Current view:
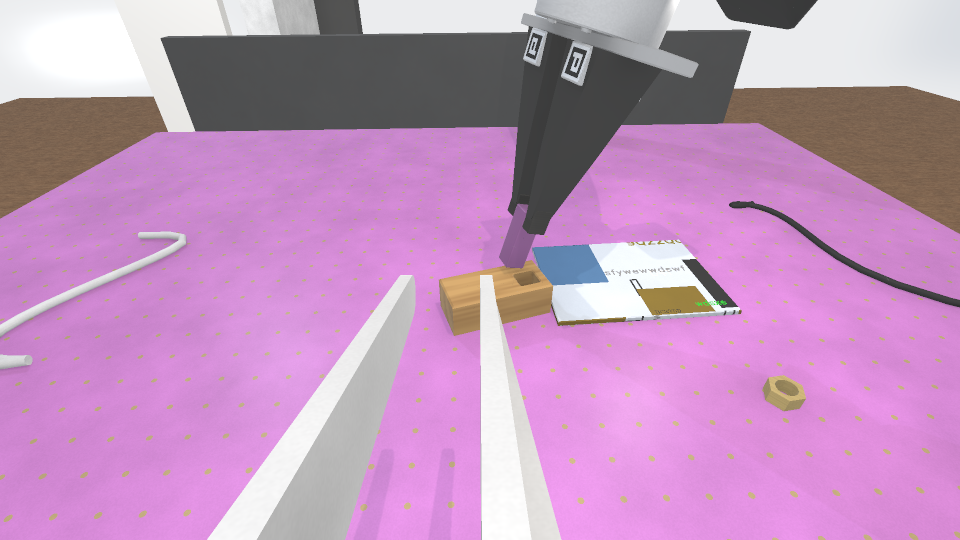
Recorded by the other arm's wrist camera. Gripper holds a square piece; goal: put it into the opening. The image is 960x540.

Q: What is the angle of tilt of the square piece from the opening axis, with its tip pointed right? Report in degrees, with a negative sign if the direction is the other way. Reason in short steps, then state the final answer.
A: Tip at (510, 262)
20 mm back along its center line: (520, 236)
If it were straight, that would be at (511, 237)
The difference has a component of 8.4 px right
At about 1.55 px/mm, that's 8.4 / 1.55 = 5.4 mm
Its top leans asin(5.4 / 20) = 16° that way, so its tip points left
Answer: -16
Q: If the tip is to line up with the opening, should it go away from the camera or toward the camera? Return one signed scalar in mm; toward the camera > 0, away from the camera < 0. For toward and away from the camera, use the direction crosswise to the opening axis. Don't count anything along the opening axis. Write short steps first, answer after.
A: Tip at (510, 262), opening at (526, 277)
Gap along the axis ≈ 4.4 mm
Pushed straight in, it lands at (510, 268)
Its miss has a component of 8.4 px away from the camera
Scale that way ≈ 0.86 px/mm
Offset = 8.4 / 0.86 = 9.8 mm
Answer: 9.8
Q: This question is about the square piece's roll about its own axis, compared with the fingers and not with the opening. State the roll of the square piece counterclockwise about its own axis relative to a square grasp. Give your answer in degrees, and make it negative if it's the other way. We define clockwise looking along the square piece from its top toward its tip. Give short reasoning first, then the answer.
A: Across its tip, its midline runs from (502, 262) to (518, 263)
Square in the fingers, that would run from (502, 262) to (518, 263)
So it's rolled about 0°
Answer: 0
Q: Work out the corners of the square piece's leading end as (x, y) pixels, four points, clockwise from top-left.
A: (498, 257), (514, 258), (522, 268), (506, 267)
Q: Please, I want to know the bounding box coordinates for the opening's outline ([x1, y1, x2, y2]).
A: [512, 269, 540, 285]
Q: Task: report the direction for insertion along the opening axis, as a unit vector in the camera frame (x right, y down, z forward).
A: [0.01, 0.82, 0.58]
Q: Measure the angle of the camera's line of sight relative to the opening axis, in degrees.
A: 54°
